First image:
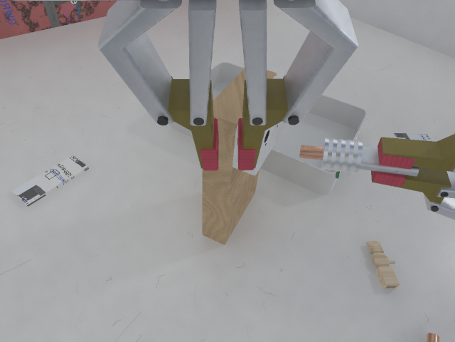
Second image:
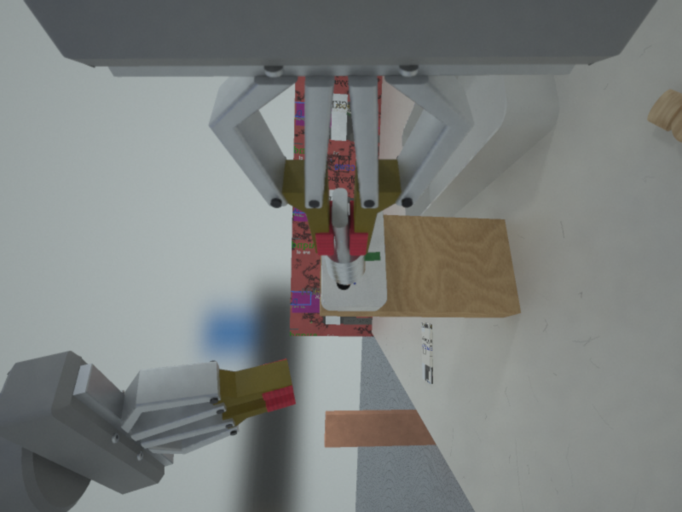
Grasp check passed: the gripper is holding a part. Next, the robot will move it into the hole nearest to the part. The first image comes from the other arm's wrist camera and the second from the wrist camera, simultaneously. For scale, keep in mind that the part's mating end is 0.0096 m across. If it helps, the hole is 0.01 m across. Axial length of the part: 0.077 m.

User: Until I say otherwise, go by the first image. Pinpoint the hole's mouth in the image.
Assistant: [267, 136]
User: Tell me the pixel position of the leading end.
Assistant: [300, 151]
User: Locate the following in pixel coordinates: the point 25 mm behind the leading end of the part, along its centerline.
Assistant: [335, 154]
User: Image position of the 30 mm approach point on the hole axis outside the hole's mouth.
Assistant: [304, 149]
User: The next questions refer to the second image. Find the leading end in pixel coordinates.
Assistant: [347, 278]
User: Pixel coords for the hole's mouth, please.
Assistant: [343, 283]
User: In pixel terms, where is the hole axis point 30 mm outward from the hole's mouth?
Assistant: [348, 272]
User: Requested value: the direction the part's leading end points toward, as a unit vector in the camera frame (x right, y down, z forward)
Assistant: [0.06, 0.49, 0.87]
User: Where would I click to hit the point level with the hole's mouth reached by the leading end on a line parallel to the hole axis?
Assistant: [343, 288]
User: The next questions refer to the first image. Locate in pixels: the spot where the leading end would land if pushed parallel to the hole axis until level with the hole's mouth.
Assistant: [265, 138]
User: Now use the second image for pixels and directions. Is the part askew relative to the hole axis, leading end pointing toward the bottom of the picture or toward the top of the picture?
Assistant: down
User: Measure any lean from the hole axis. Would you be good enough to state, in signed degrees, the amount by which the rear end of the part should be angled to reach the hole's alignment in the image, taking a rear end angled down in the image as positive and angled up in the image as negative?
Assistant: +11°
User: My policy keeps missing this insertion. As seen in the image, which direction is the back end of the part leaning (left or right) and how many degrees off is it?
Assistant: Left, 9 degrees
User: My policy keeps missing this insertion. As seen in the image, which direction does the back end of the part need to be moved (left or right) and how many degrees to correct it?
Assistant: Right, 9 degrees
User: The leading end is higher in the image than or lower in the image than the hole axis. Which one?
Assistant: lower
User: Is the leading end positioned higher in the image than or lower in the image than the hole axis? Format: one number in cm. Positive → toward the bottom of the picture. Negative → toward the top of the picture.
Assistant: 0.38
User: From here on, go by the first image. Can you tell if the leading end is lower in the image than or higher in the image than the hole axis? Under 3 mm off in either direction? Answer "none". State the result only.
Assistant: none
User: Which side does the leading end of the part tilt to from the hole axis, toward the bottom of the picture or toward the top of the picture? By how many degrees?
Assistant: 14° down
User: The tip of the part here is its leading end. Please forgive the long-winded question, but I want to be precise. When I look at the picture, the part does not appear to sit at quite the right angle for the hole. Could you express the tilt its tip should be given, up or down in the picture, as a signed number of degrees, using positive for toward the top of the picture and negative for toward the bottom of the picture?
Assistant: +14°
